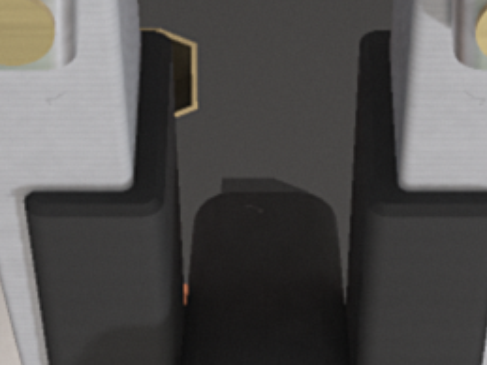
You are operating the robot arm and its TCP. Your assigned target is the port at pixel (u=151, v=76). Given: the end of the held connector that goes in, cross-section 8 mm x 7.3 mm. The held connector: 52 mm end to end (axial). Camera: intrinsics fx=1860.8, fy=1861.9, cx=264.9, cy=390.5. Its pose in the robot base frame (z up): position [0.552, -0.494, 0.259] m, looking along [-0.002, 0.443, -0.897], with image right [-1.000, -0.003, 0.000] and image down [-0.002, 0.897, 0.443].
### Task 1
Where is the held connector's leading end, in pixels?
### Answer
(265, 221)
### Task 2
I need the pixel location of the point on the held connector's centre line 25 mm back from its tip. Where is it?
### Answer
(265, 349)
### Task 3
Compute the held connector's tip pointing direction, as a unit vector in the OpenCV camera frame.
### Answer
[0.00, -0.45, 0.89]
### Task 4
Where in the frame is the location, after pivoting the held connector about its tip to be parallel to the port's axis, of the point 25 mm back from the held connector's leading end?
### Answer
(265, 345)
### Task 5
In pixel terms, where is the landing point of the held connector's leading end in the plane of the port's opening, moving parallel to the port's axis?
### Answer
(265, 103)
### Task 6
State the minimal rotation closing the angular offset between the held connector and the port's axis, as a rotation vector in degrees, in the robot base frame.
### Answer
[1, 0, 0]
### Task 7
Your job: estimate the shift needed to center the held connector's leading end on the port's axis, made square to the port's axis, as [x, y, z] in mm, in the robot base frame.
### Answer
[11.3, -2.8, 0.0]
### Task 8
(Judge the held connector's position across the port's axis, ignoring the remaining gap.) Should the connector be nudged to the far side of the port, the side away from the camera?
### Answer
No
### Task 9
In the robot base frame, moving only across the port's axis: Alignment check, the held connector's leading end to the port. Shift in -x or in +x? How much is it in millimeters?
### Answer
+x, 11 mm
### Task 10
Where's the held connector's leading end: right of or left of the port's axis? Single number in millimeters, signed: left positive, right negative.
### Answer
-12
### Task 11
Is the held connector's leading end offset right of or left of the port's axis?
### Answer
right
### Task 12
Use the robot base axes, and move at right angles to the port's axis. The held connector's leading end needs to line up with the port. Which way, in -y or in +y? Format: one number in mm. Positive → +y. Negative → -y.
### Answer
-3
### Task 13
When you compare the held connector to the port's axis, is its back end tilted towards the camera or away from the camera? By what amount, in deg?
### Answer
away, 1°
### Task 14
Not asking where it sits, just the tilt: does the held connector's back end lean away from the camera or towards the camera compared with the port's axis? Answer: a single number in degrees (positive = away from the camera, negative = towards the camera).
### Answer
1
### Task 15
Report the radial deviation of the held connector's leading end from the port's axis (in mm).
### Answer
12 mm
